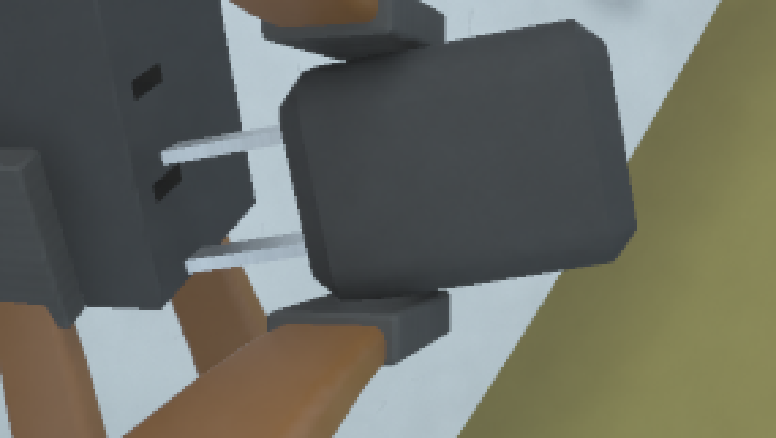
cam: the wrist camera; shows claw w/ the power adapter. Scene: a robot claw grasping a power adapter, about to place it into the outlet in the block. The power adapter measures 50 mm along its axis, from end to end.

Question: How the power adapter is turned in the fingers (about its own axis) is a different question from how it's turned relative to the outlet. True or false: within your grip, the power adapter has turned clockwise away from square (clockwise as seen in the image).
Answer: False
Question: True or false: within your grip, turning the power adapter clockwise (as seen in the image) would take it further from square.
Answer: False
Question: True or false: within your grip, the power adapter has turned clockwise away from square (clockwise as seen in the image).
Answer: False
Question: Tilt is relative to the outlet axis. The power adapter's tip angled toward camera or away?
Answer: toward
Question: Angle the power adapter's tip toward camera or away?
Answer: away
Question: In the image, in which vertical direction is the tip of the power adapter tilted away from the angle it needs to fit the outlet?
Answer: Down
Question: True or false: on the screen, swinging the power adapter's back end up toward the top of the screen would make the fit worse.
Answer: True
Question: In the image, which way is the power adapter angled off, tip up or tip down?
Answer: Tip down
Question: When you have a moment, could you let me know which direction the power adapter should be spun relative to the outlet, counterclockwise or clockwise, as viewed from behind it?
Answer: Counterclockwise
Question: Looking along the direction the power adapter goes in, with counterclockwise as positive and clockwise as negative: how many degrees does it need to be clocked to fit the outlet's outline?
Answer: 11.2°
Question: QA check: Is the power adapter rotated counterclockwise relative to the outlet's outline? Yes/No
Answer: No
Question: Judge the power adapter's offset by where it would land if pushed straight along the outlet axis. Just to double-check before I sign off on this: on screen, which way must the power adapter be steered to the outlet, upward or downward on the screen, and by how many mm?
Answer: Upward, 8.7 mm
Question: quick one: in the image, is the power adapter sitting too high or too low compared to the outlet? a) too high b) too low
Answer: b
